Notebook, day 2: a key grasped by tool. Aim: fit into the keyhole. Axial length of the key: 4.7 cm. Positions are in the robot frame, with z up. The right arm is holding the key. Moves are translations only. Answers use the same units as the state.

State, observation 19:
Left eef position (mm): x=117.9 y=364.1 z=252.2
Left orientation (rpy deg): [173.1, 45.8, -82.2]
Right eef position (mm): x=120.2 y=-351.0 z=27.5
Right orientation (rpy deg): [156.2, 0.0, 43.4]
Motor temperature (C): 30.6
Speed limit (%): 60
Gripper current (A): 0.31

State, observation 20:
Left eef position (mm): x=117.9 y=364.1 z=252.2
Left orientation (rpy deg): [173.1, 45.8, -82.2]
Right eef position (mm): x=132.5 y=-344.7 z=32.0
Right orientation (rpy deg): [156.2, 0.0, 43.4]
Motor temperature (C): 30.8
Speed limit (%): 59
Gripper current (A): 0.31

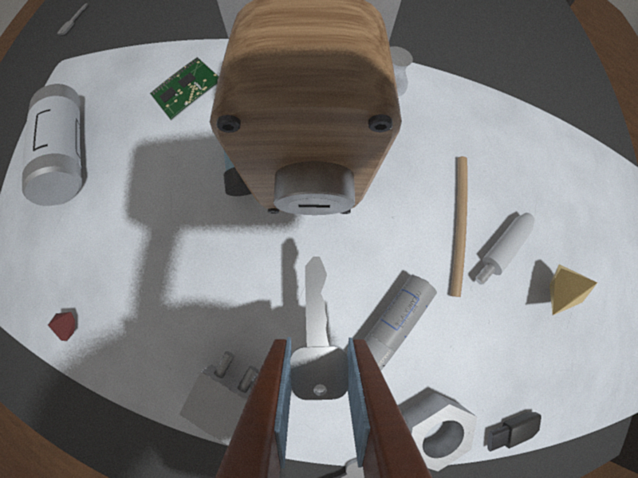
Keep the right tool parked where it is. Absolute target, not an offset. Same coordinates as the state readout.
x=132.5 y=-344.7 z=32.0
